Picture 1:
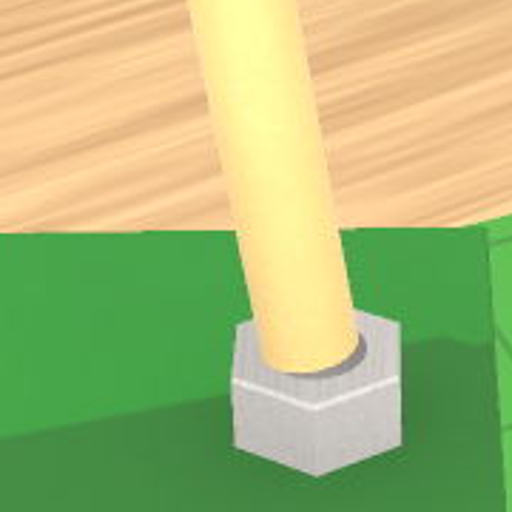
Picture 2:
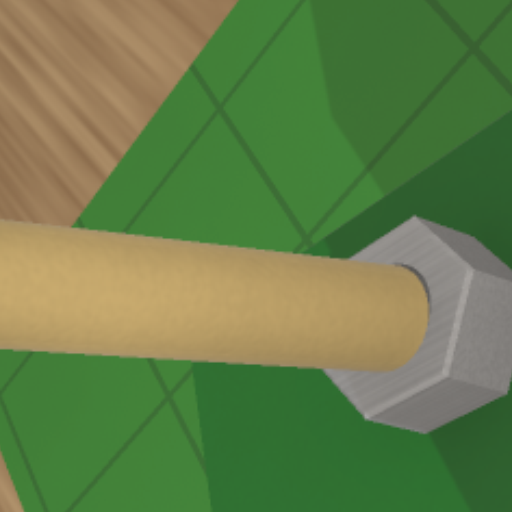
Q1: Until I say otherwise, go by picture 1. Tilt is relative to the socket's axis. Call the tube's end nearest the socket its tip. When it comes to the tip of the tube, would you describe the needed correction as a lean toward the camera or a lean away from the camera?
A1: Away

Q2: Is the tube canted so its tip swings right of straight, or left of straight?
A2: Right

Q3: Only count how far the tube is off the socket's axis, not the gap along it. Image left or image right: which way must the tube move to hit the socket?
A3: Image right
